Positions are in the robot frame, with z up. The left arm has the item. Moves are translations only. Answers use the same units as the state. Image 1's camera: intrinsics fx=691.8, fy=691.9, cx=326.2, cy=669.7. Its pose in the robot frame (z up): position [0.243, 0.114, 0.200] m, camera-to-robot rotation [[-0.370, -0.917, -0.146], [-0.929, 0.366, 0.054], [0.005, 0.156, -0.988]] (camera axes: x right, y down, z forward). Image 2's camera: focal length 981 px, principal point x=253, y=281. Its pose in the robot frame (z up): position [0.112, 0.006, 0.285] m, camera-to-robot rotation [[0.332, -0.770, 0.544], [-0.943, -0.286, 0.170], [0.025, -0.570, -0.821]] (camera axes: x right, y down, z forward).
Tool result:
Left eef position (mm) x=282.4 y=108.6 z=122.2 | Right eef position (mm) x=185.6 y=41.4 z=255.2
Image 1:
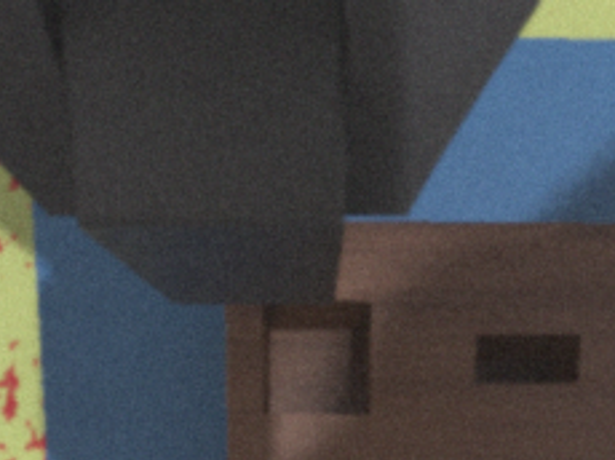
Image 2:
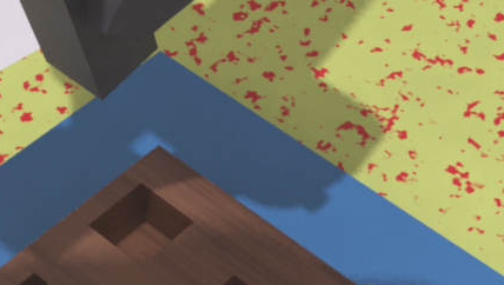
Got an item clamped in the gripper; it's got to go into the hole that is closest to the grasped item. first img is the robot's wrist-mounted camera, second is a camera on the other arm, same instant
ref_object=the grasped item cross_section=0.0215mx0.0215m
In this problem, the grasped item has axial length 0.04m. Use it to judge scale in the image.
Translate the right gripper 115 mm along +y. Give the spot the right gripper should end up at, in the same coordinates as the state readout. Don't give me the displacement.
x=185.6 y=156.4 z=255.2
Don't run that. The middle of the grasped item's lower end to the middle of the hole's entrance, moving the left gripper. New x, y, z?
x=279.9 y=101.2 z=55.9
